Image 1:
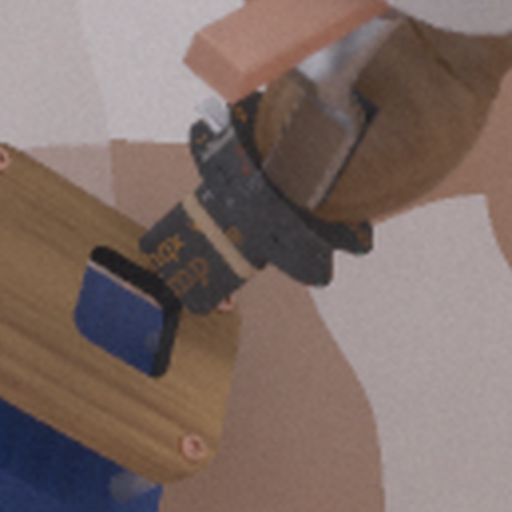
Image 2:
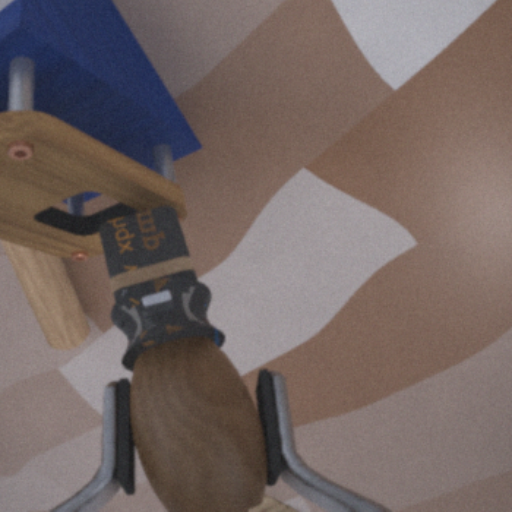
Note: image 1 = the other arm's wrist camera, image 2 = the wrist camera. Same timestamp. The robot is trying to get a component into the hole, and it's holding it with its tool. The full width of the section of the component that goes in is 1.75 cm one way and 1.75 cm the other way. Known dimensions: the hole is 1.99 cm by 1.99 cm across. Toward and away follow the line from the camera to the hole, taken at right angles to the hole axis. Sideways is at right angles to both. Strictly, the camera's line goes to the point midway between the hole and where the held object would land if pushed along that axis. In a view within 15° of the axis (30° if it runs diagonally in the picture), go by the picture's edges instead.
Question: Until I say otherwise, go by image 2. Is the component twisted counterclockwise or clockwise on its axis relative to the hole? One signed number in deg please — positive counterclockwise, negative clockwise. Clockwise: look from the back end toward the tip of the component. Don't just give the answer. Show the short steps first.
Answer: Across its tip, its midline runs from [105, 239] to [175, 220]
Matched to the hole, that would run from [113, 246] to [168, 213]
So it's rolled about 31° clockwise
Final answer: -31

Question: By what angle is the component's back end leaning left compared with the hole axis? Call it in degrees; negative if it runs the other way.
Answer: -7

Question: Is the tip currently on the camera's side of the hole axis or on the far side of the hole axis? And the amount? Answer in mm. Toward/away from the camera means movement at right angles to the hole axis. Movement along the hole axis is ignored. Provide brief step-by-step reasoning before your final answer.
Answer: Image 2: tip at [140, 230], hole at [86, 215]
Image 1: tip at [188, 265], hole at [129, 311]
Let g be the gap along the axis, d the offset away from image 2's camera, and s the offset to the right in image 2
s ≈ 12.1 mm
In image 2 it looks 4.2 mm out along the axis: 0.91 g + 0.41 d - 0.02 s = 4.2
In image 1 it looks -0.7 mm across the axis (down is positive): 0.99 d + 0.1 s = -0.7
Solving: g = 5.8 mm, d = -1.9 mm
Final answer: 1.9 mm to the camera's side

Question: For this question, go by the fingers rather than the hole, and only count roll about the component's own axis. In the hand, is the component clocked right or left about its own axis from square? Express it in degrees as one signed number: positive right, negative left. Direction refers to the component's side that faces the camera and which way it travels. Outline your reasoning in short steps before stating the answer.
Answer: Across its tip, its midline runs from [105, 239] to [175, 220]
Square in the fingers, that would run from [105, 239] to [175, 221]
So it's rolled about 2° left
Final answer: -2

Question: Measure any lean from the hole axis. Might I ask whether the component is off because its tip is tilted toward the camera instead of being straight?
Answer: No

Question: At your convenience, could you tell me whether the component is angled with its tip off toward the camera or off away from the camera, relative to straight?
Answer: Away

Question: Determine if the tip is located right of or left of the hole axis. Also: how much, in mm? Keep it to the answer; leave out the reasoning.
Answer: 12.1 mm right

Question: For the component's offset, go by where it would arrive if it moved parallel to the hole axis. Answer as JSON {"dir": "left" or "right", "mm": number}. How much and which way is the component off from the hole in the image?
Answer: {"dir": "right", "mm": 12.1}
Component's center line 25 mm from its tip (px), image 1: [281, 185]
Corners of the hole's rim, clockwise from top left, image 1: [94, 237], [185, 293], [164, 386], [69, 329]
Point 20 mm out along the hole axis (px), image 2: [93, 297]
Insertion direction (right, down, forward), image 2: [-0.13, -0.86, 0.49]
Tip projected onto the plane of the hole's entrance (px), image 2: [137, 207]
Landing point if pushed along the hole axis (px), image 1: [168, 278]
